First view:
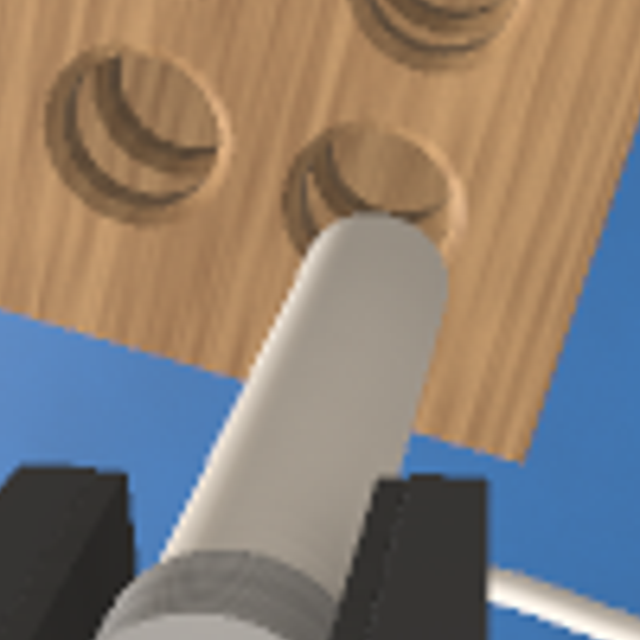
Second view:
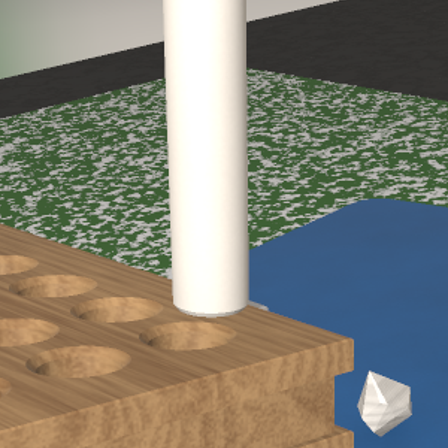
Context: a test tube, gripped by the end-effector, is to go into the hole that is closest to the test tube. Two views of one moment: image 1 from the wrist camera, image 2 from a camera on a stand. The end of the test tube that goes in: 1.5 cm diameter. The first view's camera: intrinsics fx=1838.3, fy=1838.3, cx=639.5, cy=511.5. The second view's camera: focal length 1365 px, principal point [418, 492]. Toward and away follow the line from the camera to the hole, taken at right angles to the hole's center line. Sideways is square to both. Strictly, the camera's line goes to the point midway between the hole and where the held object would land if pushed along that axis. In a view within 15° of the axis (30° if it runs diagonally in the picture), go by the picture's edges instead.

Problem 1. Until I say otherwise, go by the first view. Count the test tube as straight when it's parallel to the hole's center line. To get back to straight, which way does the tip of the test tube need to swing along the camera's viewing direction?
Away from the camera

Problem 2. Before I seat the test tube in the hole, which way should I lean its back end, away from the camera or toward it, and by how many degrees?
Toward the camera, by 2.7 degrees.

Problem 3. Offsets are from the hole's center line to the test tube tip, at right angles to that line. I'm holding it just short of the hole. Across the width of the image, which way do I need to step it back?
To the left.

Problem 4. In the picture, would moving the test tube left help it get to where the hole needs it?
Yes

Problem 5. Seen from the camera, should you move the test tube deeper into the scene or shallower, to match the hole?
Shallower

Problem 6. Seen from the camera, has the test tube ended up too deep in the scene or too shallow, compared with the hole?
Too deep
